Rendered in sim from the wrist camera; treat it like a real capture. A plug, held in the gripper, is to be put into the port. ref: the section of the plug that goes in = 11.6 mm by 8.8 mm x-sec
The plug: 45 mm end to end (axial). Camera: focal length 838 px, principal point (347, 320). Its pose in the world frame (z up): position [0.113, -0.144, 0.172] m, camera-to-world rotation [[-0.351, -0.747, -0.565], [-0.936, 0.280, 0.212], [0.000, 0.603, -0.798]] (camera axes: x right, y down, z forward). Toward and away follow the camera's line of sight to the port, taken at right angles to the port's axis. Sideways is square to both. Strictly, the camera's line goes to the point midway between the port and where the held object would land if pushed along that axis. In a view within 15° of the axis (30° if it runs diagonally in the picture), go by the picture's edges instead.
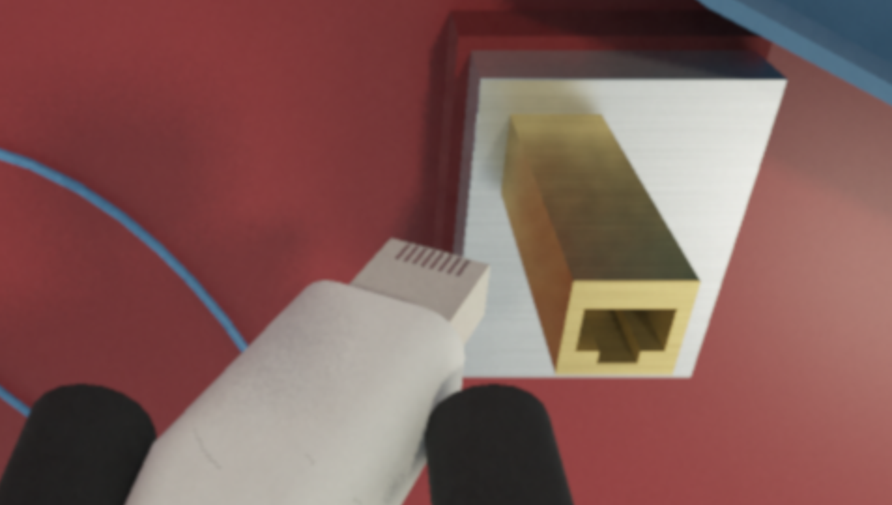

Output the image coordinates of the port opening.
(625, 330)
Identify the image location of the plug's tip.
(438, 275)
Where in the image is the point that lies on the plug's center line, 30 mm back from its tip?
(305, 447)
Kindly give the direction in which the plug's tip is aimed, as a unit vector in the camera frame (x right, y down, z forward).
[0.46, -0.53, 0.71]
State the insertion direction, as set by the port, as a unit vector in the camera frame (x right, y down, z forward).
[0.00, -0.60, 0.80]
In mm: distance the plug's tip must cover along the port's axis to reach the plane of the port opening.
11.7 mm
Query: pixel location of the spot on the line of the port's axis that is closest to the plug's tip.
(650, 388)
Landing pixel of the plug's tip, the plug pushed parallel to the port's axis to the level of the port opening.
(430, 221)
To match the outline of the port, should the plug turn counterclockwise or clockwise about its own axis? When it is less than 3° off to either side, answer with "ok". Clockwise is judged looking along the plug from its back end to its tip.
ok
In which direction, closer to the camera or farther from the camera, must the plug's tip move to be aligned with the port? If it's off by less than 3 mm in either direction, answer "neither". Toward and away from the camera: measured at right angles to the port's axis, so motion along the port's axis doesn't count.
Farther
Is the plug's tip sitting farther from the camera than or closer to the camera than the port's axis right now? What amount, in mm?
Closer, 25.7 mm
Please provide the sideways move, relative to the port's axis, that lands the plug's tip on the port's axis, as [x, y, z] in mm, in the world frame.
[-25.4, -19.6, 0.0]
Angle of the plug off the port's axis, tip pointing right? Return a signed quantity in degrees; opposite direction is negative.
25
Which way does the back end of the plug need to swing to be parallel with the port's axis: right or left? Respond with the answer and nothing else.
Right
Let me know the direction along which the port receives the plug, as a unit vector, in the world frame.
[0.00, 0.00, -1.00]
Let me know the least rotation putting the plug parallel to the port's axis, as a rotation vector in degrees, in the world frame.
[25, -10, 0]
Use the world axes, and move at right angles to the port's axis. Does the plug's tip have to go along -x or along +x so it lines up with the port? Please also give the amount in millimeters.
-x, 25.4 mm
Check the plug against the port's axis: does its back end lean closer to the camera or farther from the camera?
Closer
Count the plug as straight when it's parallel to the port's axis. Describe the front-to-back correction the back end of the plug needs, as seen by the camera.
Leaning away from the camera
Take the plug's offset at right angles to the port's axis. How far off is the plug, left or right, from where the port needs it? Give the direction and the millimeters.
19.3 mm left
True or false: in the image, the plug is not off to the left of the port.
False
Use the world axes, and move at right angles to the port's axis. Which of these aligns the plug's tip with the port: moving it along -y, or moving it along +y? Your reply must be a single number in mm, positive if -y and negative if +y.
19.6
